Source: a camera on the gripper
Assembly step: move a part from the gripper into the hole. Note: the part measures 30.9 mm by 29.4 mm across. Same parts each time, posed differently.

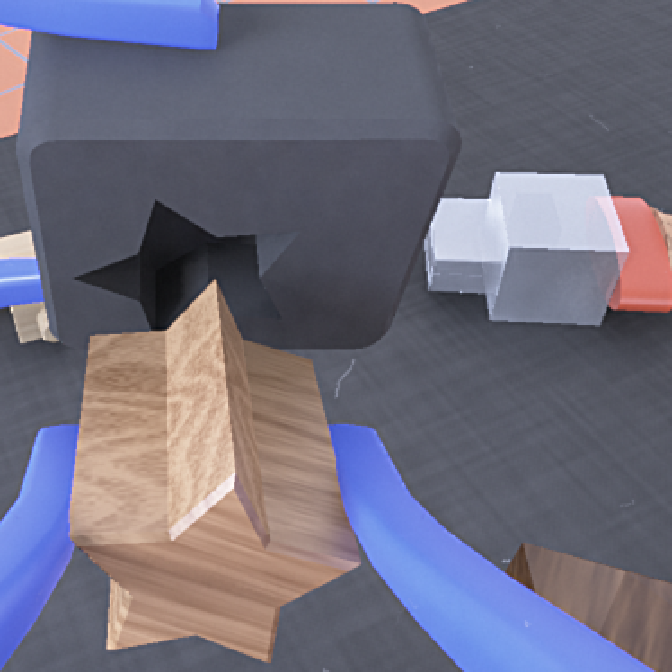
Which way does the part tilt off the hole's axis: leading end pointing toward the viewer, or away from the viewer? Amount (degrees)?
21.2° away

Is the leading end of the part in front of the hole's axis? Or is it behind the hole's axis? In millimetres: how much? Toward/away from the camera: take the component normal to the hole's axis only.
8.2 mm behind

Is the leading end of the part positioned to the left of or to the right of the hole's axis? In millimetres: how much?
0.0 mm

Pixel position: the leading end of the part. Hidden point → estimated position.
[196, 373]

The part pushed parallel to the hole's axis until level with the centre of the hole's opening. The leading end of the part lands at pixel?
[194, 311]

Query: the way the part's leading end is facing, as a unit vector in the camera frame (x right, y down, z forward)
[0.01, -0.56, 0.83]

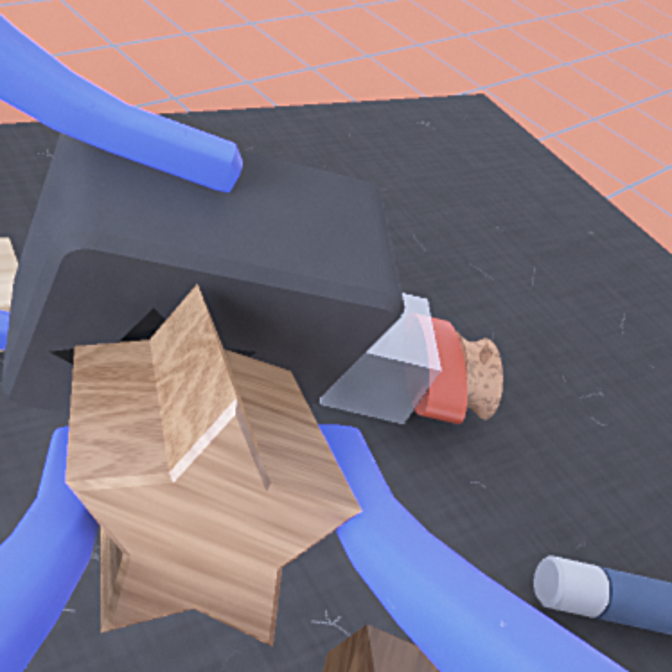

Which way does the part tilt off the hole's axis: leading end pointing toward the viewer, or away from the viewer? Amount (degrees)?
34.7° away

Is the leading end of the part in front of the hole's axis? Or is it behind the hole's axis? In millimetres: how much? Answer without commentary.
10.5 mm in front

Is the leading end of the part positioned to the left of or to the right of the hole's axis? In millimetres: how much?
3.8 mm right

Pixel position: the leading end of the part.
[178, 388]

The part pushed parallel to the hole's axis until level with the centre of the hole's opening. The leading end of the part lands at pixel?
[177, 333]

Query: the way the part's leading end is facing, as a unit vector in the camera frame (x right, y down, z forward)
[-0.06, -0.35, 0.94]

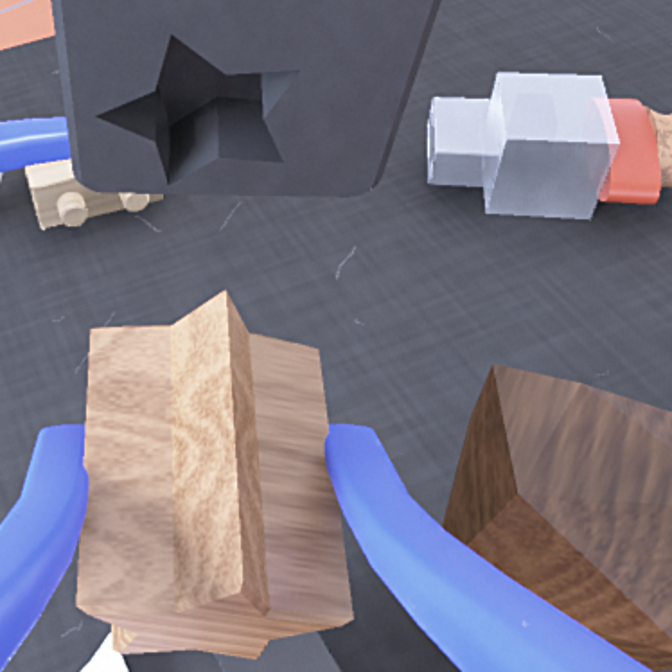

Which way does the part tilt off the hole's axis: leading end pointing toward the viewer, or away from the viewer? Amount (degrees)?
3.0° away

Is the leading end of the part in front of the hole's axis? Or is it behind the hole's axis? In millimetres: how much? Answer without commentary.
5.4 mm behind

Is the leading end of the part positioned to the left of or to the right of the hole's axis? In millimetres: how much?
0.8 mm left

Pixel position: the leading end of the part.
[198, 354]

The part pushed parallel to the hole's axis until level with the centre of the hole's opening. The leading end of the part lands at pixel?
[198, 142]

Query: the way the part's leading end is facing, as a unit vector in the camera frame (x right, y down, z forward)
[0.00, -0.82, 0.57]

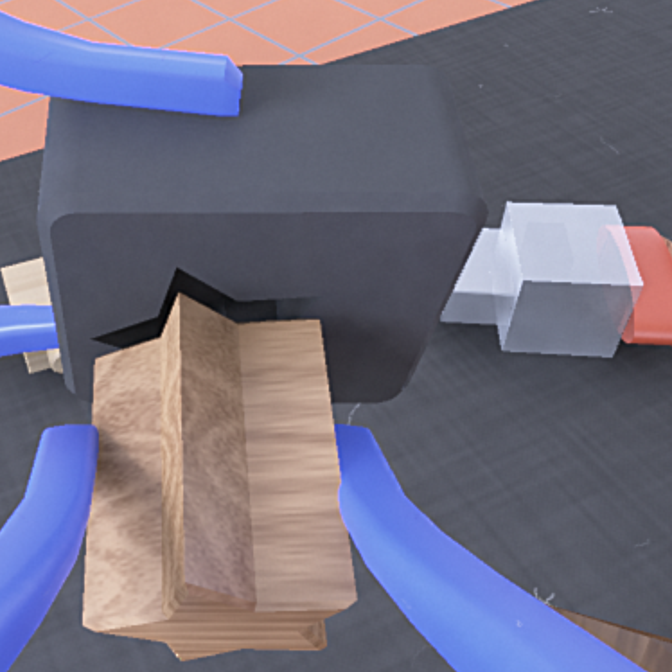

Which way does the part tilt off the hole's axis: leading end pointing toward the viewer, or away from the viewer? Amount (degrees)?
0.0°

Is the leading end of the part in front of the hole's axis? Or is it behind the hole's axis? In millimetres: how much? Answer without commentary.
0.0 mm

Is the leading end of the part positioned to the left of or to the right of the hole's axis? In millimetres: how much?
0.0 mm

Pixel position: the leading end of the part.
[212, 354]

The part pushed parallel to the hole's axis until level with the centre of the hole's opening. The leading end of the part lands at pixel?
[212, 338]

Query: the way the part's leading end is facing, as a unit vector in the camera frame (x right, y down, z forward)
[0.00, -0.82, 0.57]

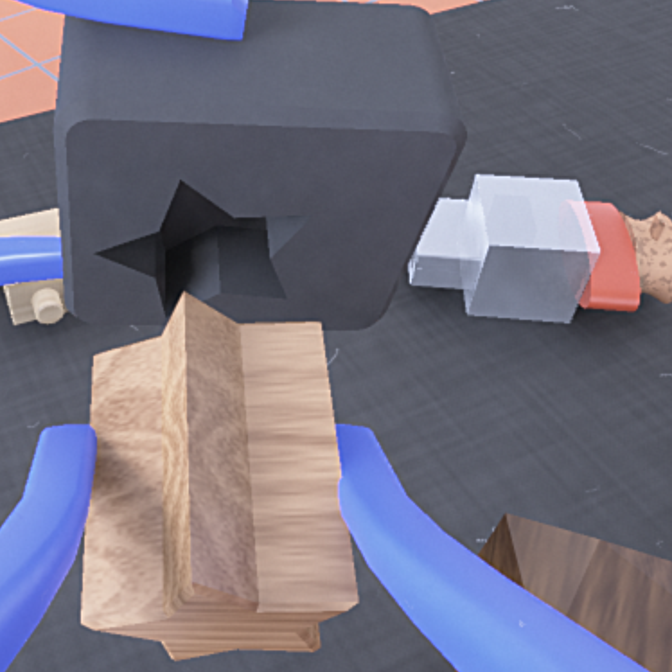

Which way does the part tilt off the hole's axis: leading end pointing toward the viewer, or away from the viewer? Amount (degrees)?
0.0°

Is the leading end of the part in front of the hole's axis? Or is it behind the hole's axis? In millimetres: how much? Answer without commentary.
0.0 mm

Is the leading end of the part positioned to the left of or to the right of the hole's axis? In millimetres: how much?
0.1 mm left

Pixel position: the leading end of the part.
[211, 354]

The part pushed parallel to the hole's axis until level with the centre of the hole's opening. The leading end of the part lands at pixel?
[207, 257]

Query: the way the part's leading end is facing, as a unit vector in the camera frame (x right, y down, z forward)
[0.00, -0.82, 0.57]

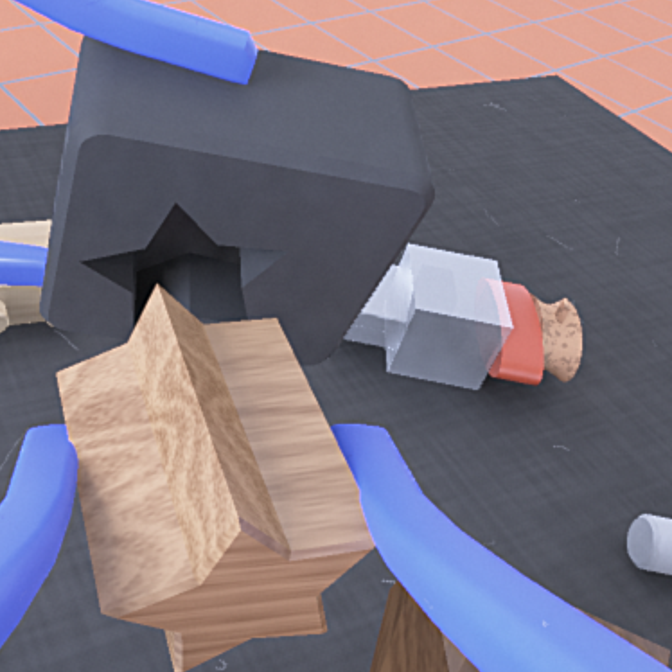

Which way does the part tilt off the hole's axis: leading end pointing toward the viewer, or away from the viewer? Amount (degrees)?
9.9° away

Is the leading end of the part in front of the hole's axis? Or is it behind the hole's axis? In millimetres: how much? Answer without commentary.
5.2 mm in front

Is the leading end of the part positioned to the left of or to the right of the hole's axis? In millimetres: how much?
2.0 mm left

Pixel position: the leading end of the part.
[170, 366]

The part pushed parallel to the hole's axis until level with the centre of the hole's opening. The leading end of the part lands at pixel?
[172, 256]

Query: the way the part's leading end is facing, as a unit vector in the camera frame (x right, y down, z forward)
[-0.22, -0.66, 0.72]

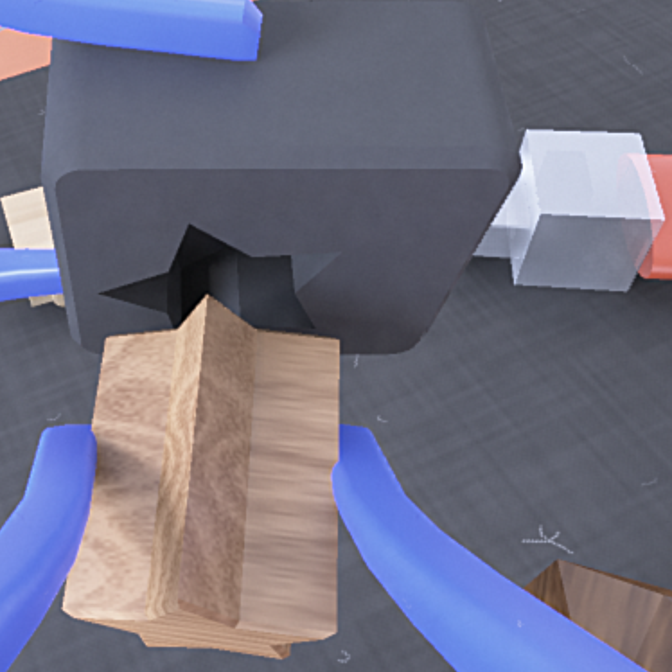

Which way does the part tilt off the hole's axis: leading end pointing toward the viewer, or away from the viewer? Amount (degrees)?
1.0° away

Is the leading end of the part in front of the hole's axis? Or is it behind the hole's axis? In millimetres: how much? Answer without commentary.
5.9 mm behind

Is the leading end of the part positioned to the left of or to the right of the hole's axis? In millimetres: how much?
0.4 mm left

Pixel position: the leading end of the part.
[224, 351]

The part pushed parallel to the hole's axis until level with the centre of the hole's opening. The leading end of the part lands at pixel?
[222, 314]

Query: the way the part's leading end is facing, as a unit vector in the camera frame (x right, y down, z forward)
[0.11, -0.87, 0.49]

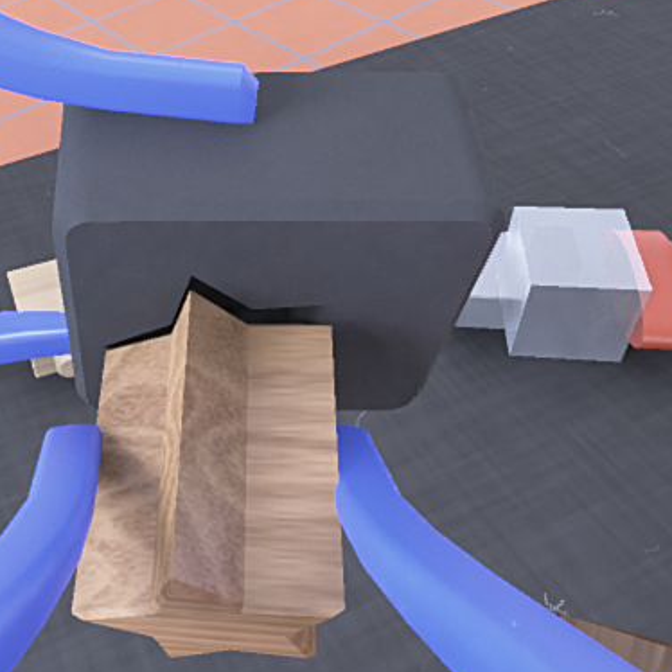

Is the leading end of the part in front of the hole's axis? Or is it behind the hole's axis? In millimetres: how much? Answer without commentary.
0.3 mm in front

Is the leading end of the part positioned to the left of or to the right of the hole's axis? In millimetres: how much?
0.3 mm left

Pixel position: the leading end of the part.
[223, 354]

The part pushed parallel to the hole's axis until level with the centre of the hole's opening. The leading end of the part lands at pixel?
[223, 345]

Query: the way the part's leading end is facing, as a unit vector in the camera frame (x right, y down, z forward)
[0.08, -0.82, 0.57]
